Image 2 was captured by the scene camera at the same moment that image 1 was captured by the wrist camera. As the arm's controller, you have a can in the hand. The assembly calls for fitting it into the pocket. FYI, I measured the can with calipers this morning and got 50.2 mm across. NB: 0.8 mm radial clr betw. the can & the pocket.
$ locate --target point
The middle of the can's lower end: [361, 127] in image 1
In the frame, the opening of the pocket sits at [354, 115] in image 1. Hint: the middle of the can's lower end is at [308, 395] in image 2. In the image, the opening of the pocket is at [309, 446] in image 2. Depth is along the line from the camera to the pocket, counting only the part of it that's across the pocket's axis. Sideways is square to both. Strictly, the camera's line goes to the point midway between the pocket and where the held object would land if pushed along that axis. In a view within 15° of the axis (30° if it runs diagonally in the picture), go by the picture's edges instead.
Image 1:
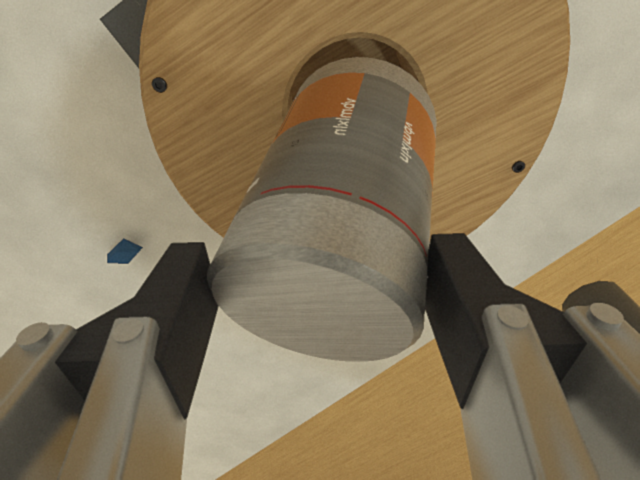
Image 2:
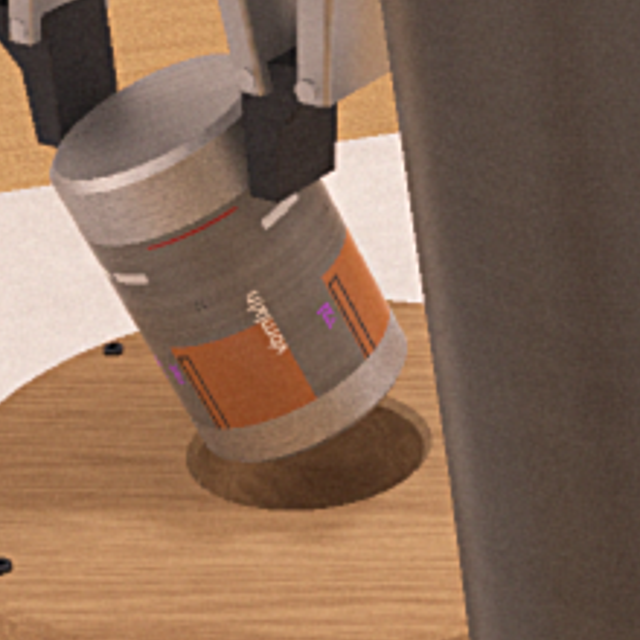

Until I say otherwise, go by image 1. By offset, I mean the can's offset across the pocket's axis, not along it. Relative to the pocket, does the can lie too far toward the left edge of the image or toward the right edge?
It lies too far toward the right edge.

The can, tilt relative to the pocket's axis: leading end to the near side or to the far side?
near side

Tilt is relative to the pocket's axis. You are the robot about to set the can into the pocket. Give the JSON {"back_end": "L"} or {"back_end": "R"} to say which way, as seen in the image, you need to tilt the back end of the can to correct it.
{"back_end": "R"}
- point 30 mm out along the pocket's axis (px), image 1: [364, 145]
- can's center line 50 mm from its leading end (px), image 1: [332, 234]
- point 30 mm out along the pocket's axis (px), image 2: [297, 327]
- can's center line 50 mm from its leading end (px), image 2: [206, 213]
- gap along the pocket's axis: 1.3 cm
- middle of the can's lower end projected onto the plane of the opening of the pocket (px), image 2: [313, 447]
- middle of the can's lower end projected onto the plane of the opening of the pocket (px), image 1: [357, 114]

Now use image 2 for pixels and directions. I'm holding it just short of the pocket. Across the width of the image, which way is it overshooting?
To the right.

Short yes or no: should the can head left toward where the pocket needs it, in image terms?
Yes
